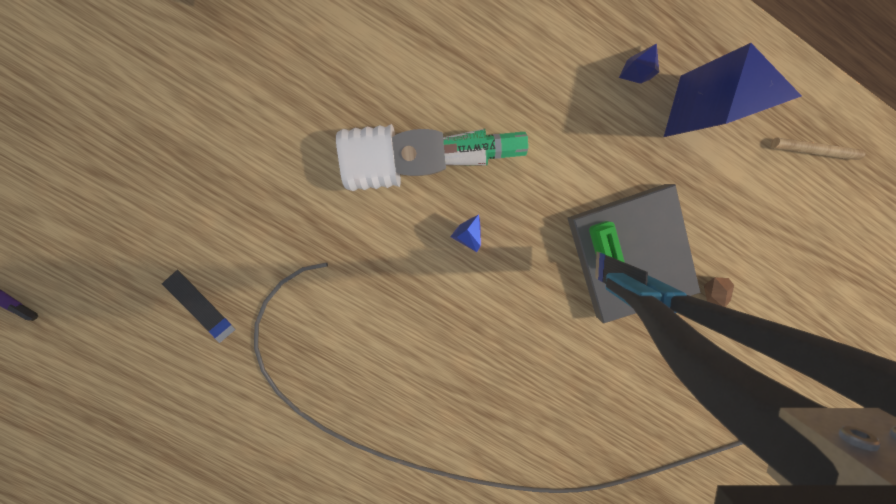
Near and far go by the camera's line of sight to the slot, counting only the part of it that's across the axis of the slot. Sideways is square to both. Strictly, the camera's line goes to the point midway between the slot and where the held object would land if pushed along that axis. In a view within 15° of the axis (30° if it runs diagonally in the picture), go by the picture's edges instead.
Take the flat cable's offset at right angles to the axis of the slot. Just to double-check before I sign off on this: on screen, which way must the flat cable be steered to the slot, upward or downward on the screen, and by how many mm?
Upward, 12.0 mm
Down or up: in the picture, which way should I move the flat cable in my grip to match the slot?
up
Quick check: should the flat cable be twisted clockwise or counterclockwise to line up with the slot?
counterclockwise
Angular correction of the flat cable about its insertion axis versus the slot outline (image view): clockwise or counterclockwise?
counterclockwise
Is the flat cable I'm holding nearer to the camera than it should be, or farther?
It's nearer than it should be.
